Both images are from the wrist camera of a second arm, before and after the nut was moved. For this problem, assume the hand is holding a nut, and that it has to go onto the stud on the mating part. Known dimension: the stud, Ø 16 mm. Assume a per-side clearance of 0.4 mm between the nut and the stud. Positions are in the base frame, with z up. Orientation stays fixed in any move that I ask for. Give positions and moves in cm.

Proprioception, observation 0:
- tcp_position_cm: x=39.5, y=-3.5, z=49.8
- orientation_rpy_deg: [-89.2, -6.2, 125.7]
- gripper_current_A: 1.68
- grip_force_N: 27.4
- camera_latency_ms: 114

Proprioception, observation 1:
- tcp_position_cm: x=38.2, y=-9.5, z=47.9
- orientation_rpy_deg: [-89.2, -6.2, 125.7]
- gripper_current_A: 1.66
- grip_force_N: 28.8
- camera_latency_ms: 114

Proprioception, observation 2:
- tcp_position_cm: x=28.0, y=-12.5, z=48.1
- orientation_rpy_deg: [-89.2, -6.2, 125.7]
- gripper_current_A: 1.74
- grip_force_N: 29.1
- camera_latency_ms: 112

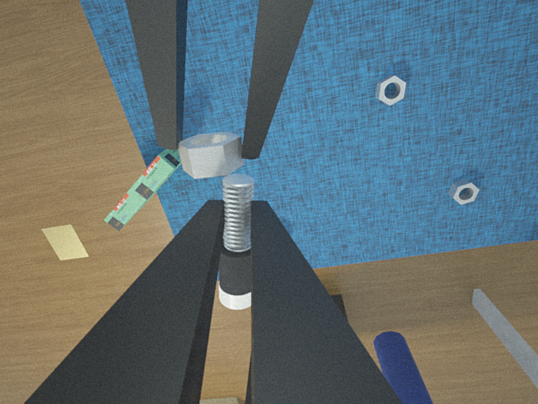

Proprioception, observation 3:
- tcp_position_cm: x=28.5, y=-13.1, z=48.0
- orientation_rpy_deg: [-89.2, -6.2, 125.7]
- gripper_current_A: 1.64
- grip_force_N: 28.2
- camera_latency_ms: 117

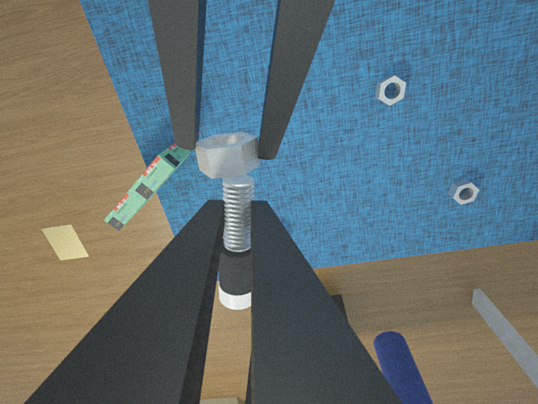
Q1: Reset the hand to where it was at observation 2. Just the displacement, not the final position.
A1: x=-0.5, y=0.6, z=0.1
